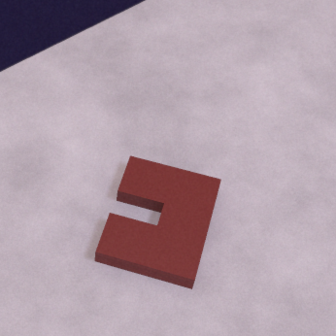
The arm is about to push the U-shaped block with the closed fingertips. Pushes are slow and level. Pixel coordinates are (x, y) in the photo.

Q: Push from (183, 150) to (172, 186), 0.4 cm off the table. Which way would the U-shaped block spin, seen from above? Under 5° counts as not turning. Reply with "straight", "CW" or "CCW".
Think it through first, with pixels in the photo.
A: In the photo, it goes mostly down.
The center of mass is at (162, 220).
The push's line passes through the center of mass.
Pushing down, through the center of mass, slides it with almost no turn.
Answer: straight
